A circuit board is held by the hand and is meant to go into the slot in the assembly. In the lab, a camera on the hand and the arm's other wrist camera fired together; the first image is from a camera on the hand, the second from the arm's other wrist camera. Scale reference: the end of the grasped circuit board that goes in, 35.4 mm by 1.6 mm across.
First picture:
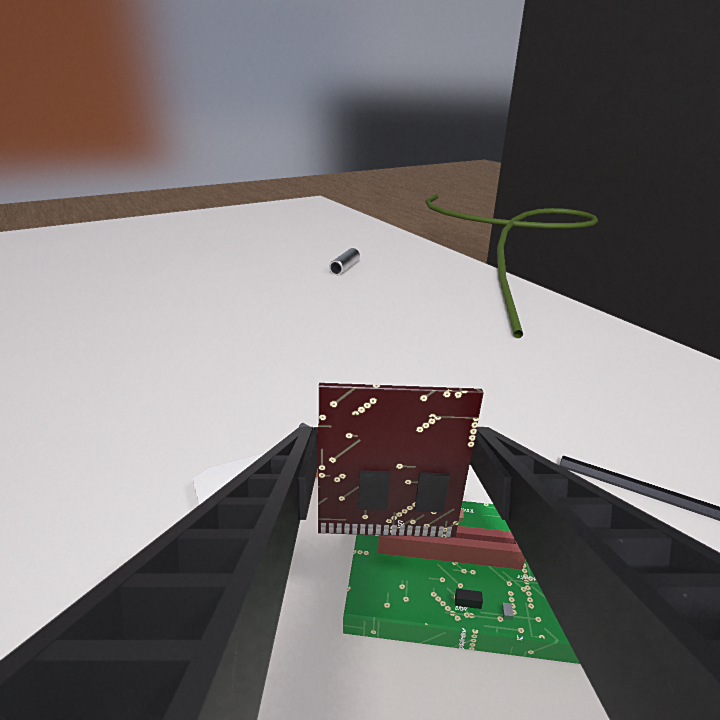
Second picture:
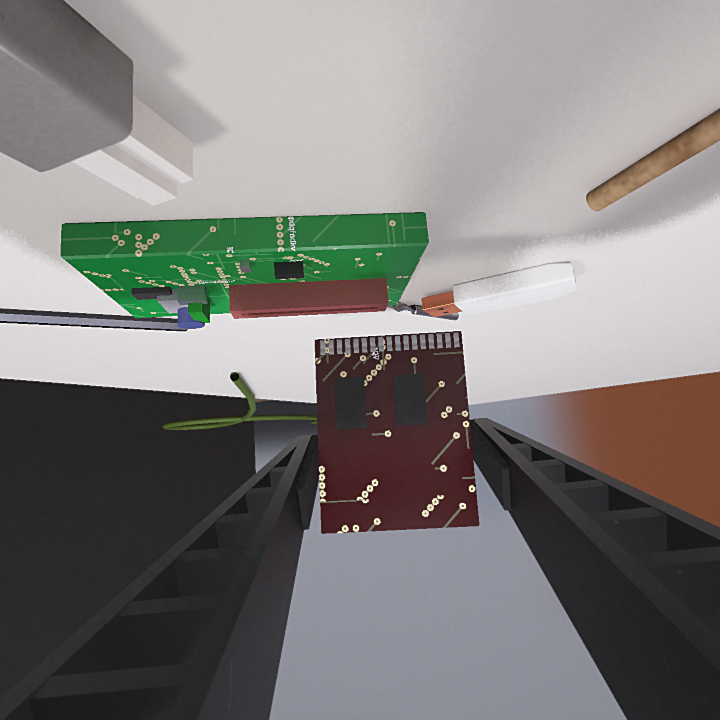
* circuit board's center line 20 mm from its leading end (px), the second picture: [392, 418]
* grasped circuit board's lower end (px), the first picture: [386, 533]
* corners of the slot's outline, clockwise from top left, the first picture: [388, 525], [515, 538], [516, 544], [388, 530]
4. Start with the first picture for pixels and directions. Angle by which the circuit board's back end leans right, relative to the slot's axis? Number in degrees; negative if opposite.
1.5
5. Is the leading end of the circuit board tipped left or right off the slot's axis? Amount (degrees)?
1.5 degrees left
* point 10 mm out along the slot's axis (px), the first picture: [455, 509]
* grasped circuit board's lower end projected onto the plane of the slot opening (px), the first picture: [384, 561]
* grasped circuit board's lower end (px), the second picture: [387, 335]
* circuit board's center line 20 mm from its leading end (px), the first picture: [392, 474]
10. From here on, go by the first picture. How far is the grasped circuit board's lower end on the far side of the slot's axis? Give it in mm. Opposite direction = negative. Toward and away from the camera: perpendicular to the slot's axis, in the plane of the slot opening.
-12.7
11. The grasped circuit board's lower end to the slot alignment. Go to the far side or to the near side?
far side
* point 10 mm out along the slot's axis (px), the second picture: [312, 348]
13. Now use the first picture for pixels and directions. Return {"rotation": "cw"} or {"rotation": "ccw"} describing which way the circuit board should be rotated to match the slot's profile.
{"rotation": "cw"}
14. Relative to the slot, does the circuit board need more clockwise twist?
Yes.
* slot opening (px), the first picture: [451, 534]
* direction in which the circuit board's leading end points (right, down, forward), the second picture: [-0.05, -0.98, 0.19]
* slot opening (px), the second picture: [310, 311]
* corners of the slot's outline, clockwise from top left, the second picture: [241, 313], [377, 306], [376, 309], [242, 315]
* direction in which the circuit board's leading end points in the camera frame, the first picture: [-0.04, 0.87, 0.50]
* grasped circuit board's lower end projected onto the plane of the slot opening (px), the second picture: [383, 293]
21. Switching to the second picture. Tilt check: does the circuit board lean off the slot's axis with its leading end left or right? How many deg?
1.5 degrees right
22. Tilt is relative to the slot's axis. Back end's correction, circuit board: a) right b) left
a
